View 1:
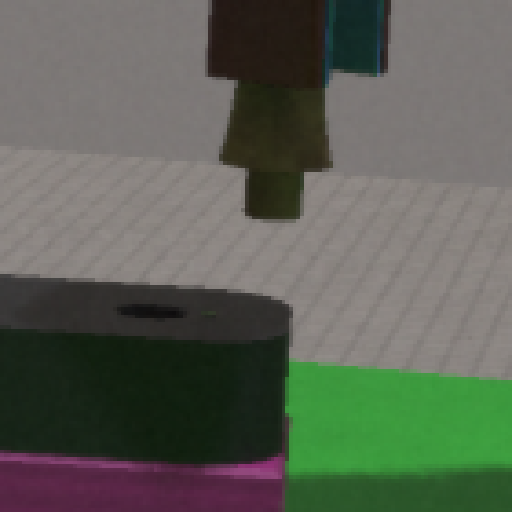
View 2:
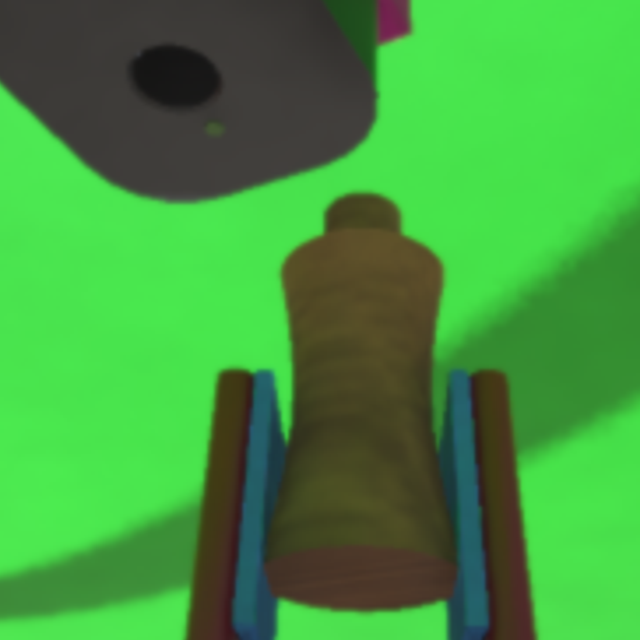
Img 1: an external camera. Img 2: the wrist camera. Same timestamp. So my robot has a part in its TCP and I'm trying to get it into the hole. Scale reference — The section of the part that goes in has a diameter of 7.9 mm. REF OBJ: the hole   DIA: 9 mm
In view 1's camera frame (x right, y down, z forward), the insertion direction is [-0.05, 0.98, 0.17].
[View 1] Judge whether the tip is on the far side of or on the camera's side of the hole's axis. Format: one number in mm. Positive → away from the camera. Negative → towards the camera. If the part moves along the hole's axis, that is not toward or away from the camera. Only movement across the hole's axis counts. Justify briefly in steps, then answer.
View 1: tip at (272, 216), hole at (151, 311)
View 2: tip at (362, 214), hole at (174, 80)
Let g be the gap along the axis, d the offset away from view 1's camera, and s the offset to the right in view 1
s ≈ 15.6 mm
In view 1 it looks 13.9 mm out along the axis: 0.98 g + 0.2 d = 13.9
In view 2 it looks 20.7 mm across the axis (right is positive): 0.72 d + 0.7 s = 20.7
Solving: g = 11.4 mm, d = 13.6 mm
Answer: 13.6
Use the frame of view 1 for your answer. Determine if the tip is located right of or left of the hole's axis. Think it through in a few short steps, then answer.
Tip at (272, 216), hole at (151, 311)
Gap along the axis ≈ 11.5 mm
Pushed straight in, it lands at (267, 298)
Its miss has a component of 114.7 px right
Scale that way ≈ 7.35 px/mm
Offset = 114.7 / 7.35 = 15.6 mm
Answer: right
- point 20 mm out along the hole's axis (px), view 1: (159, 165)
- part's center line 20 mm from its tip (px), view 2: (361, 402)
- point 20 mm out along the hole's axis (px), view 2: (142, 238)
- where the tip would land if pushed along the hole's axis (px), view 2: (363, 130)
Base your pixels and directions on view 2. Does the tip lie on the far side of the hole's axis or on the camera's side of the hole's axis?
far side
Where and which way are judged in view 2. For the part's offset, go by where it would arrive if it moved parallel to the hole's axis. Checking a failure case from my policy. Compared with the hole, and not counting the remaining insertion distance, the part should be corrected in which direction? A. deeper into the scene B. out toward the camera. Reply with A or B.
B
